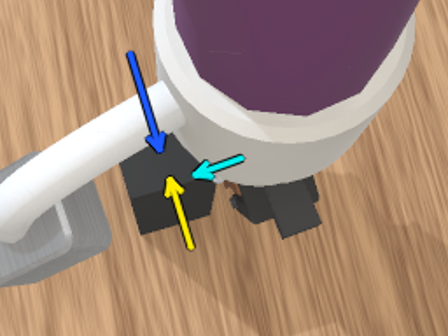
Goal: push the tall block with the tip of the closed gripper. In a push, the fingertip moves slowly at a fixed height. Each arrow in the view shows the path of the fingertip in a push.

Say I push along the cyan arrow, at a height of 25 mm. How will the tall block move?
It slides along with almost no turn.

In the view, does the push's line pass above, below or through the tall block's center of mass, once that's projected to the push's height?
Through it

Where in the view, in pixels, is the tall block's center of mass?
(165, 178)

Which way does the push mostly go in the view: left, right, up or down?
left

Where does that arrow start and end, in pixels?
From (241, 158) to (195, 174)
